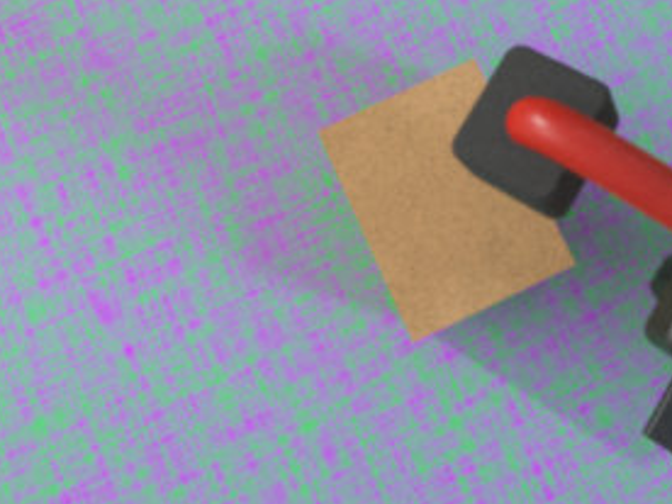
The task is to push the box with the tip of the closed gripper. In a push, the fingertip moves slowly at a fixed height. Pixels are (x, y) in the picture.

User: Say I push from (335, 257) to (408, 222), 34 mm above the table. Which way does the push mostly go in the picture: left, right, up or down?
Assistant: right

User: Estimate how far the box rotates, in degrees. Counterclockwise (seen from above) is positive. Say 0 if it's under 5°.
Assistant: 0
